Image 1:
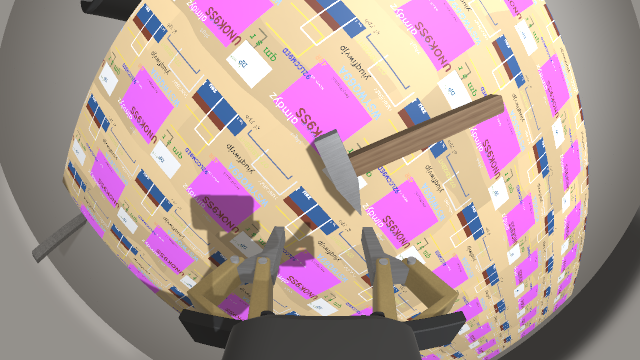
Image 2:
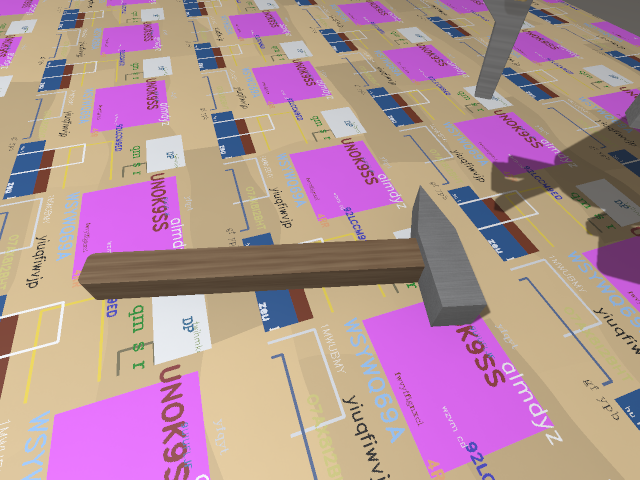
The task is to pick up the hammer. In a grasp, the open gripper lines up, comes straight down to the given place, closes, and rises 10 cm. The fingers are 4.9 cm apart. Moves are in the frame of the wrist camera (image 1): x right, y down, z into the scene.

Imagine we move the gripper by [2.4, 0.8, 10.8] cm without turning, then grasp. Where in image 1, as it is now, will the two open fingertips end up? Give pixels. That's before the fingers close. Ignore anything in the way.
[321, 218] and [365, 217]

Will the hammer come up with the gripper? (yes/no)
no

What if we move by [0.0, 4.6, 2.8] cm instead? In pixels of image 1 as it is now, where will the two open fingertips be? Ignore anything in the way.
[292, 280] and [353, 280]

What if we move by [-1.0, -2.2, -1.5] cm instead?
[263, 201] and [349, 202]

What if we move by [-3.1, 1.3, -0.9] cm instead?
[236, 254] and [313, 258]

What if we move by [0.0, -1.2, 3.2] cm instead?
[290, 208] and [354, 209]
